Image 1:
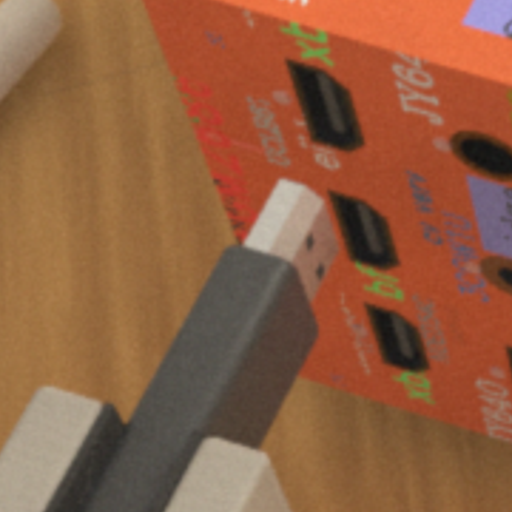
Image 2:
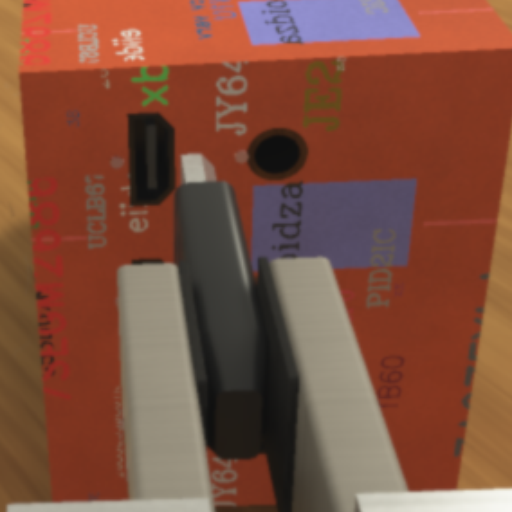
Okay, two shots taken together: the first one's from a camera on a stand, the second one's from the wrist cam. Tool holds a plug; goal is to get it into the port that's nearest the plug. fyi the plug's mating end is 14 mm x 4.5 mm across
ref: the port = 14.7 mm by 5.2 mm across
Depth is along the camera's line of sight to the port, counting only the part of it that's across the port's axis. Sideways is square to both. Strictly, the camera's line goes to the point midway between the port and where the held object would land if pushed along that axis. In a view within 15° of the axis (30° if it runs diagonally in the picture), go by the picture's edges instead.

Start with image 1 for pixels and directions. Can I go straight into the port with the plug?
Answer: No. Move the plug 4.1 mm left and 4.3 mm away from the camera. Then push it straight in.
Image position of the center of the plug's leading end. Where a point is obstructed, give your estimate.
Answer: [313, 217]
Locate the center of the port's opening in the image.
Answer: [328, 109]
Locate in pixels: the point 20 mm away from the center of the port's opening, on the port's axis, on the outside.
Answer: [245, 258]
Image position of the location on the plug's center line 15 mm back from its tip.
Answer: [249, 336]
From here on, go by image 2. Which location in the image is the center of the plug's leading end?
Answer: [197, 195]
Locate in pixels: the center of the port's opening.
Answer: [151, 159]
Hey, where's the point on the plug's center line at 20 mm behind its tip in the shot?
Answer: [212, 280]
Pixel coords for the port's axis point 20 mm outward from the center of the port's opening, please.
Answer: [161, 233]
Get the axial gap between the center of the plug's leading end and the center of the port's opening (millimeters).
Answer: 14.3 mm
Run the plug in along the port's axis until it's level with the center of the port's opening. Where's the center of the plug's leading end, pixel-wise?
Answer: [187, 145]
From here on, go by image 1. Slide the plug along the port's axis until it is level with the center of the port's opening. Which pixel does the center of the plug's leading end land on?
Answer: [370, 111]
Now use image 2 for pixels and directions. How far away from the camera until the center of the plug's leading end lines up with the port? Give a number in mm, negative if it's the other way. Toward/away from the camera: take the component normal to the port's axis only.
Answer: 1.6
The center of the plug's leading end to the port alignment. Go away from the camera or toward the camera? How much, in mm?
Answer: Away, 1.6 mm
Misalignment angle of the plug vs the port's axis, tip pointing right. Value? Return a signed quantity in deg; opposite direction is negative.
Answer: 0
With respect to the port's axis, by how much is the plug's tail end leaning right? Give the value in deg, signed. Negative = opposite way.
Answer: 0
